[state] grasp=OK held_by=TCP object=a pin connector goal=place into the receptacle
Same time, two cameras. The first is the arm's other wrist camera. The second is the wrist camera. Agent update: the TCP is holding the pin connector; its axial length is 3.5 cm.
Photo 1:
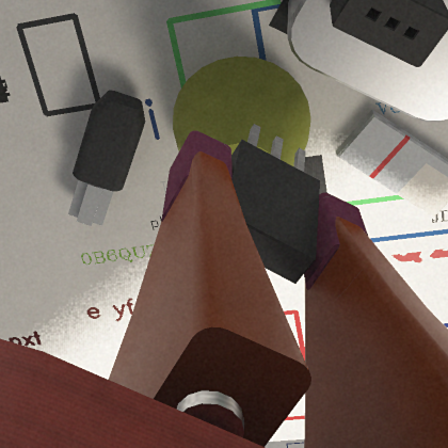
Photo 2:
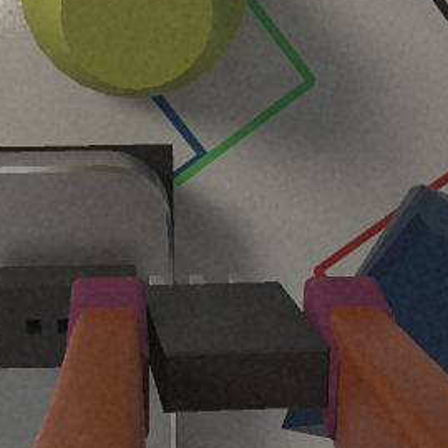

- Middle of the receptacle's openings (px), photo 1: (392,23)
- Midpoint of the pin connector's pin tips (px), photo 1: (278,140)
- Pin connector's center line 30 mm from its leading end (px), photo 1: (263,231)
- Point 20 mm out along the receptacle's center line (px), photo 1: (403,61)
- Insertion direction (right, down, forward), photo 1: [0.15, -0.51, 0.84]
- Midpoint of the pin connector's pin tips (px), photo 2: (195,280)
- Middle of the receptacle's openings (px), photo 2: (64,326)
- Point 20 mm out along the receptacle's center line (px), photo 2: (57,369)
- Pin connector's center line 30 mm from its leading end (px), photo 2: (238,363)
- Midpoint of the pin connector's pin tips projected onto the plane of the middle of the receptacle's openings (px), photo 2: (179,213)
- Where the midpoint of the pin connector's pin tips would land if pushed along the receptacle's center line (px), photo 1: (279,53)
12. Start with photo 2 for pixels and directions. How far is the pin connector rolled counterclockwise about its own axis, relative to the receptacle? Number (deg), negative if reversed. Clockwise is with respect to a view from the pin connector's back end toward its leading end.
-1
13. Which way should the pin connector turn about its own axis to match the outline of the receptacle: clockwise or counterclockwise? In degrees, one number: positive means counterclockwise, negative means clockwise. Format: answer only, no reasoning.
1
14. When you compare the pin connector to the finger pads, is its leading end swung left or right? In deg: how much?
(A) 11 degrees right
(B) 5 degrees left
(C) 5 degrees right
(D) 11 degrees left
B
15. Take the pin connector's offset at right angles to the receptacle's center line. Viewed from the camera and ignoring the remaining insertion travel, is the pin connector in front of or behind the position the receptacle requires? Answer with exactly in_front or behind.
in_front
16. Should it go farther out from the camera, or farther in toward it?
Farther out from the camera, 19 mm.
